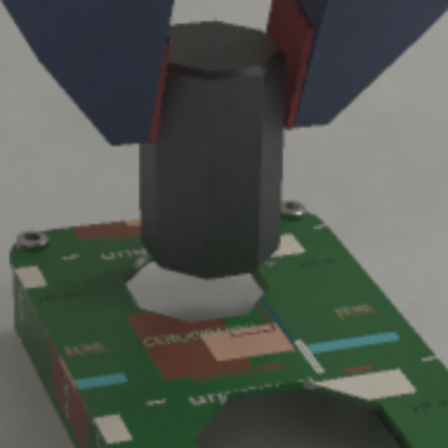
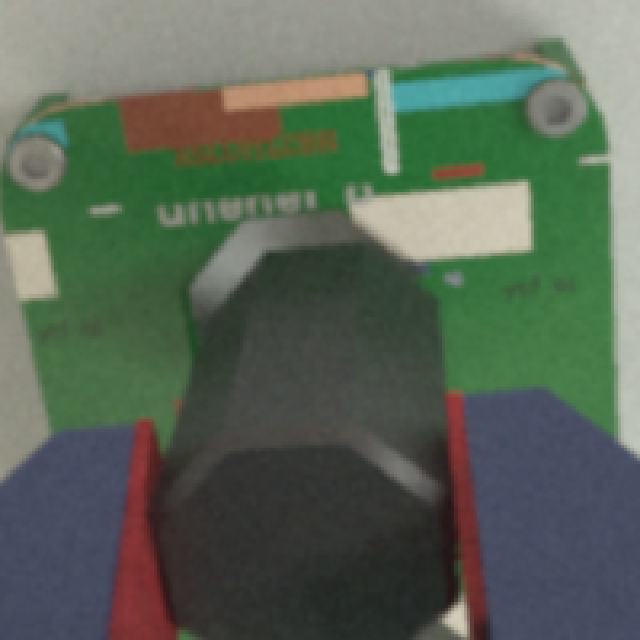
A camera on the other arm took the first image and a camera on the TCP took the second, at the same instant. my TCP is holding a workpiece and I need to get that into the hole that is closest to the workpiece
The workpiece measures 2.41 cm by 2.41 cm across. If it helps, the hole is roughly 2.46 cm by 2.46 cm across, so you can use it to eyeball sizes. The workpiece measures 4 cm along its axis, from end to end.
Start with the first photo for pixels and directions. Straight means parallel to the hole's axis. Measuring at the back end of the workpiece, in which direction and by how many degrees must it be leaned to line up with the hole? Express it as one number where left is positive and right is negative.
-2°
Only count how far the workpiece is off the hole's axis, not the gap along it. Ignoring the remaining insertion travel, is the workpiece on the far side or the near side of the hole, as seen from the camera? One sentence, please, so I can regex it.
It is on the far side.
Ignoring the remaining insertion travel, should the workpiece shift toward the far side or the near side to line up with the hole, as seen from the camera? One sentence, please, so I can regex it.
It should shift toward the near side.
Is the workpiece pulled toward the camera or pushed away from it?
pushed
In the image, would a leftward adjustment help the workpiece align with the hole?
Yes
